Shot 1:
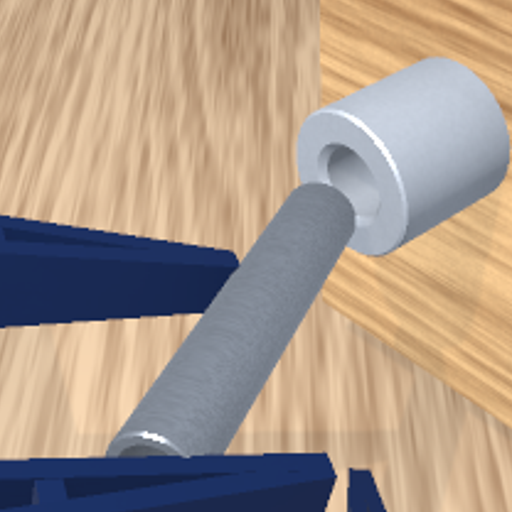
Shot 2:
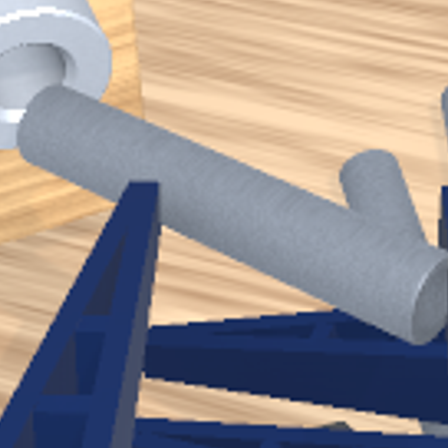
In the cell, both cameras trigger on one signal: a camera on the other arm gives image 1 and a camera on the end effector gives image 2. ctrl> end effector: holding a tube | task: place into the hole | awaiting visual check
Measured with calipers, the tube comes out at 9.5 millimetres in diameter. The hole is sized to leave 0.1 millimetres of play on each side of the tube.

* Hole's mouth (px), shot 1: x=347, y=185
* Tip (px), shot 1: x=320, y=216
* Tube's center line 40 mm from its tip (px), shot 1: x=203, y=394
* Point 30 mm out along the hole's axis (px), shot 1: x=161, y=285
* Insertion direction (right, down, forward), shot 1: [0.71, -0.46, 0.53]
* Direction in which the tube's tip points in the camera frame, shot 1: [0.27, -0.55, 0.79]
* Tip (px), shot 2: x=47, y=124
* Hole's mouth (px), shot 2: x=28, y=83
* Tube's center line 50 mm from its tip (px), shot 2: x=411, y=288
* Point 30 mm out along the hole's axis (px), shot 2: x=111, y=267
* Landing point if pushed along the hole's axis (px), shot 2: x=33, y=94
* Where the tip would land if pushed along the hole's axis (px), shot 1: x=350, y=199

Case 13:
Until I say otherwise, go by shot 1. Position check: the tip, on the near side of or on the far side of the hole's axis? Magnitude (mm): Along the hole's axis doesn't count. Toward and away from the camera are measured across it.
Far side, 1 mm

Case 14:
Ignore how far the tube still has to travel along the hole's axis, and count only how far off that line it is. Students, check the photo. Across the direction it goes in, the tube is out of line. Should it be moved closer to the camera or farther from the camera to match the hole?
Closer

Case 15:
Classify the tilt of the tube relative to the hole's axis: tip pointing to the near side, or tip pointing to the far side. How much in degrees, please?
Far side, 27.3°

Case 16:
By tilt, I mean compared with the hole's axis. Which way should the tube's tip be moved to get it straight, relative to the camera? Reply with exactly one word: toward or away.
toward

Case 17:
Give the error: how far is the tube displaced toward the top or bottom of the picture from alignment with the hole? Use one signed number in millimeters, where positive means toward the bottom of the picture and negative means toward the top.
+2 mm

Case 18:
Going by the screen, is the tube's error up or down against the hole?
The error is down on the screen.

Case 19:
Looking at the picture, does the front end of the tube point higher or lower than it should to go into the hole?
higher
